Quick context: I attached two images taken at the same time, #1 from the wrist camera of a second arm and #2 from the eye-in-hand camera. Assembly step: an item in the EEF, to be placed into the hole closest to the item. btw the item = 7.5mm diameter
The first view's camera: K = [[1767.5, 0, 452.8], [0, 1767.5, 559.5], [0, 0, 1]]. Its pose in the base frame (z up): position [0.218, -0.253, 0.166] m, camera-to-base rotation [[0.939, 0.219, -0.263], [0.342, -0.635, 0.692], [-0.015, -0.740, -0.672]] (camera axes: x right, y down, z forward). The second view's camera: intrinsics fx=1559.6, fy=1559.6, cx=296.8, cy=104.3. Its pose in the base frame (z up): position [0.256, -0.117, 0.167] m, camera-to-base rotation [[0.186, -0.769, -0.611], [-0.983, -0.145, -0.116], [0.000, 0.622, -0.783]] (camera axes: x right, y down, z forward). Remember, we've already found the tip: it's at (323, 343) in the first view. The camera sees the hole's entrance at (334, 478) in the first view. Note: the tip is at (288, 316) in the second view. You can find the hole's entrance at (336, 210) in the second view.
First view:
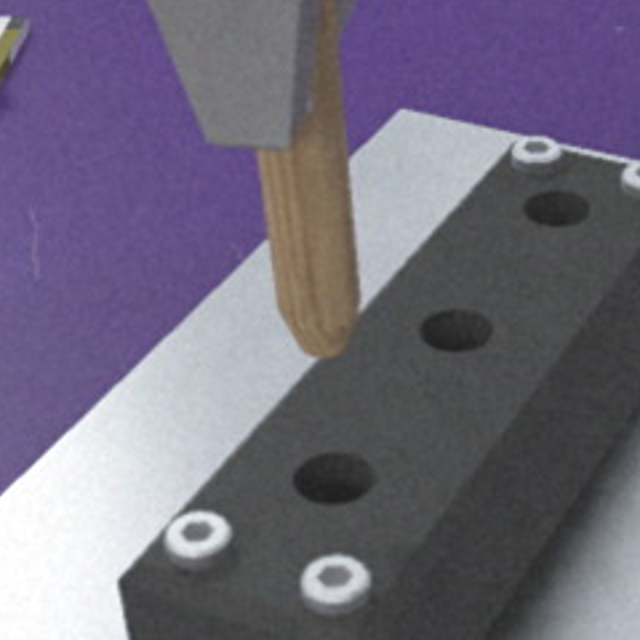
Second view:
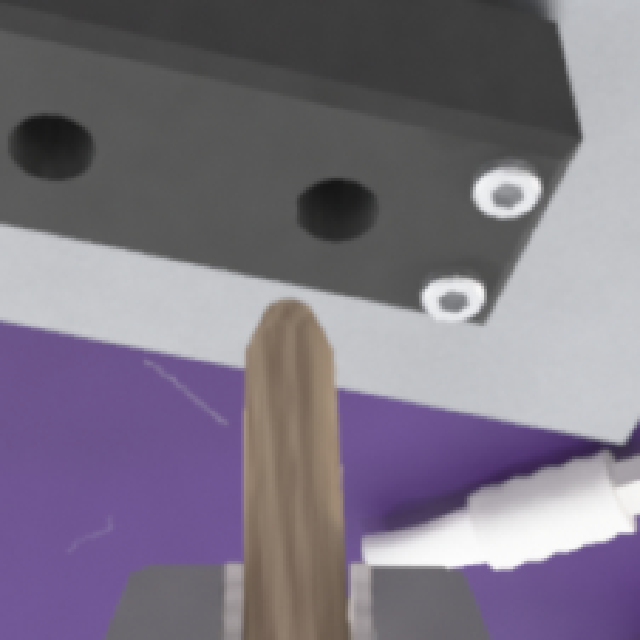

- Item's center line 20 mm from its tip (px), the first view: (301, 147)
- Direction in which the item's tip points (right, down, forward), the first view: [0.04, 0.73, 0.69]
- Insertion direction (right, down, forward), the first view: [0.02, 0.74, 0.67]
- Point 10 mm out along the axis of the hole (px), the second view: (339, 289)
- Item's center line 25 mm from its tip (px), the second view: (294, 571)
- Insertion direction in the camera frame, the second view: [0.00, -0.62, 0.78]
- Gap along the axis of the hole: 12 mm
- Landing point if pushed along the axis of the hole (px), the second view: (288, 220)
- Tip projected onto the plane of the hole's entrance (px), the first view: (332, 448)
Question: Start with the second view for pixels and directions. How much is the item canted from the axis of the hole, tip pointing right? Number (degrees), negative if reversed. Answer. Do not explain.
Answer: -1
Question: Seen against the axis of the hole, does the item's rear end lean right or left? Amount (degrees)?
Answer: Right, 1°
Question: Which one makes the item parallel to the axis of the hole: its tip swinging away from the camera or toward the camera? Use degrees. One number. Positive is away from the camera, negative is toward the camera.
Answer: 1
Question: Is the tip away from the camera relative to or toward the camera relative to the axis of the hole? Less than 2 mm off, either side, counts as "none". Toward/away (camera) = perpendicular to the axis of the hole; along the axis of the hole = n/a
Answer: none
